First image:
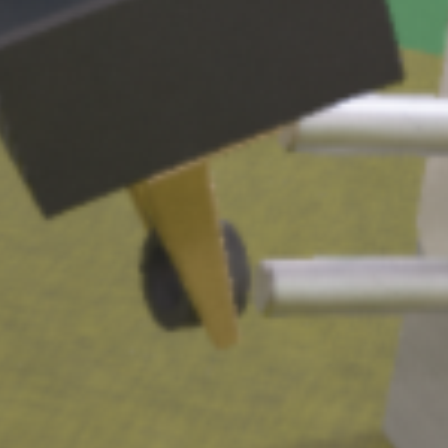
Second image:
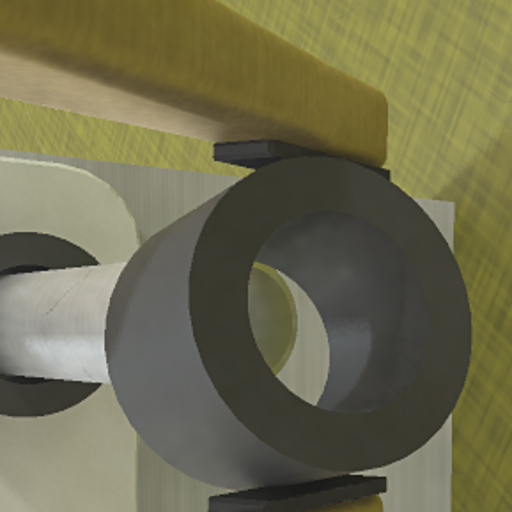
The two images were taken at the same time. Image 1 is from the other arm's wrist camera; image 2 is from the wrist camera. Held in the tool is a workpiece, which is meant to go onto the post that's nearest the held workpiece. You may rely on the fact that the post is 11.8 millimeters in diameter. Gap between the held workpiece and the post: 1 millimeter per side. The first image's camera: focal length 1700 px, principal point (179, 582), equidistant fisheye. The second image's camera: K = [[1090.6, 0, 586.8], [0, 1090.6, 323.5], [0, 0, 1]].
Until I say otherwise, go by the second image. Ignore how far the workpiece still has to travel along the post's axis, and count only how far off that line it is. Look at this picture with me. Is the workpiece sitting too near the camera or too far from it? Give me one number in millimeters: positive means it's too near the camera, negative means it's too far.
+3.0 mm
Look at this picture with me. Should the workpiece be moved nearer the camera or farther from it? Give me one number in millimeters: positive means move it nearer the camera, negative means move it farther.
-3.0 mm
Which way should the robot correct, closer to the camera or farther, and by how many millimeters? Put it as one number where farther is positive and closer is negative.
+3.0 mm
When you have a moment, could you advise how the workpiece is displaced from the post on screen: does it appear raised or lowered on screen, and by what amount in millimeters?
Lowered, 2.0 mm
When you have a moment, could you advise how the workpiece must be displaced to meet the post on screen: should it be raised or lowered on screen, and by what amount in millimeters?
Raised, 2.0 mm
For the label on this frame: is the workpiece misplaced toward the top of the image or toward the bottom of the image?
Bottom
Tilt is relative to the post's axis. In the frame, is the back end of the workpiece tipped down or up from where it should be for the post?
up
